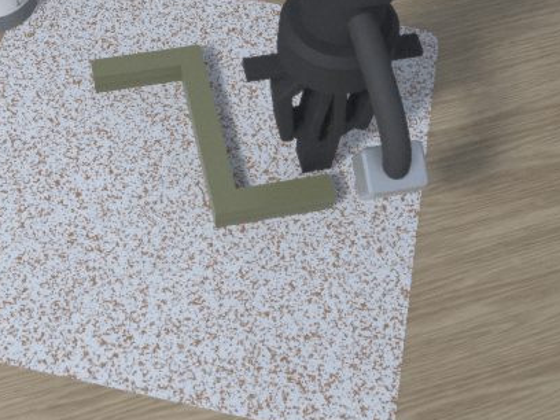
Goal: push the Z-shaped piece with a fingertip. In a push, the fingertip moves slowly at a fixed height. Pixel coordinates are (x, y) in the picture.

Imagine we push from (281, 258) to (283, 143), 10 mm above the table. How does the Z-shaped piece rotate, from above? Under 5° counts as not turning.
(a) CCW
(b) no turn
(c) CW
a
